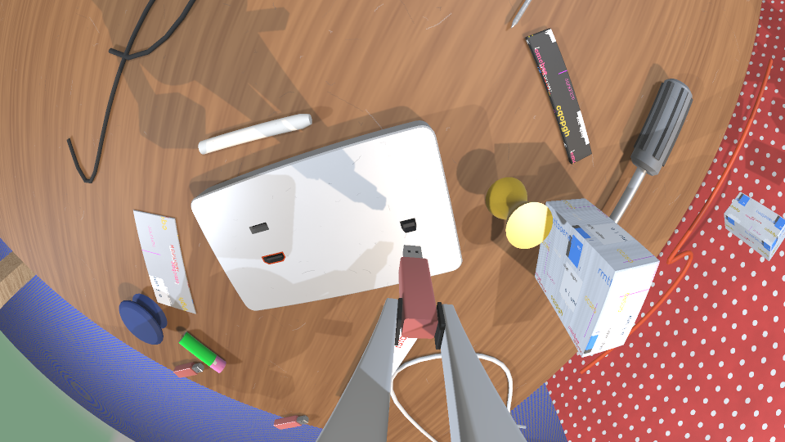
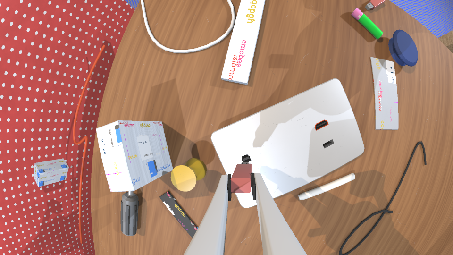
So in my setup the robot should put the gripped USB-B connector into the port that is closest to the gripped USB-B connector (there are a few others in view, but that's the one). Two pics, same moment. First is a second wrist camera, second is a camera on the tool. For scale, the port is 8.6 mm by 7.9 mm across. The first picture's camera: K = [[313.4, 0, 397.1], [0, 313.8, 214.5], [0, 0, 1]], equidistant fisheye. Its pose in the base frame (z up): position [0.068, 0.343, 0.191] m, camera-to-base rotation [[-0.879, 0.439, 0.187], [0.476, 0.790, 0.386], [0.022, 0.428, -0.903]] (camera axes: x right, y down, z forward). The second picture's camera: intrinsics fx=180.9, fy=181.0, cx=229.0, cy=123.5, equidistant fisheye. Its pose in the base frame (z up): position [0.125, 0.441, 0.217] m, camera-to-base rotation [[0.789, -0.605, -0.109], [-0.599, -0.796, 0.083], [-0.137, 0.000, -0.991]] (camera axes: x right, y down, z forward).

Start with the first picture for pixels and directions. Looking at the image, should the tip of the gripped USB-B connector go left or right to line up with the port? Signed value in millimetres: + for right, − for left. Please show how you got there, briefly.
Leading end at (411, 251), port at (408, 225)
Gap along the axis ≈ 28.7 mm
Pushed straight in, it lands at (408, 224)
Its miss has a component of 0.6 px left
Scale that way ≈ 1.8 px/mm
Offset = 0.6 / 1.8 = 0.3 mm
Final answer: 0.3
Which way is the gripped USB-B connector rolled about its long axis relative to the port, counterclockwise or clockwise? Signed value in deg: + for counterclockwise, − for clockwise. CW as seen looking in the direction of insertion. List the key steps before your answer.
Across its leading end, its midline runs from (402, 251) to (419, 252)
Matched to the port, that would run from (403, 253) to (419, 249)
So it's rolled about 21° clockwise
Final answer: -21
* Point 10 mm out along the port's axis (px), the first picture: (409, 234)
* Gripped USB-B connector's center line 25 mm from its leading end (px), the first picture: (414, 284)
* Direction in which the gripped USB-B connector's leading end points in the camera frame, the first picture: [-0.02, -0.43, 0.90]
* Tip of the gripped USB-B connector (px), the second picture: (245, 166)
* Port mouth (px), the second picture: (246, 158)
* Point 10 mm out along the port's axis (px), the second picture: (245, 160)
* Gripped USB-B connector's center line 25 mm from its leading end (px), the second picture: (243, 174)
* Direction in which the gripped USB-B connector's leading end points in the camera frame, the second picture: [0.14, 0.00, 0.99]
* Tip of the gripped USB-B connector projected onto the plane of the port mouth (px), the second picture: (246, 159)
